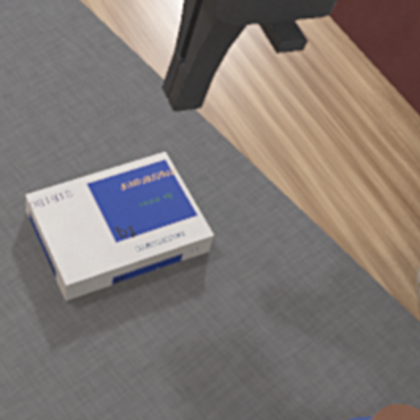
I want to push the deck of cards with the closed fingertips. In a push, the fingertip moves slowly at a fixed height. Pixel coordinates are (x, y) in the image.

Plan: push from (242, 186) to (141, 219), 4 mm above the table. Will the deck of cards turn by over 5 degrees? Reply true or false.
false
